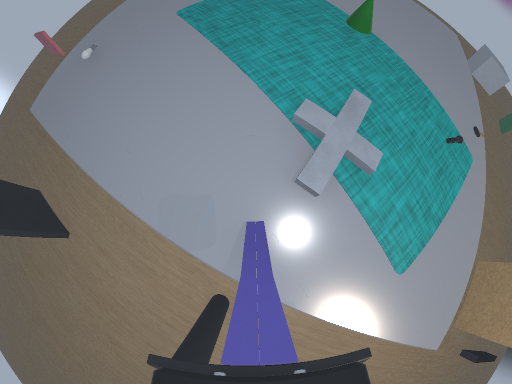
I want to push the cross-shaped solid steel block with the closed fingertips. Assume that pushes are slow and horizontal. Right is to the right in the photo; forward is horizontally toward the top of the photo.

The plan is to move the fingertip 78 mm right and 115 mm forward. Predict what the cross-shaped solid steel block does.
It slides, and turns clockwise by about 25° (seen from above).

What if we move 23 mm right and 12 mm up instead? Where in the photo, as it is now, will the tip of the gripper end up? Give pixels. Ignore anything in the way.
(284, 225)

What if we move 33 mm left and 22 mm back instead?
(215, 251)
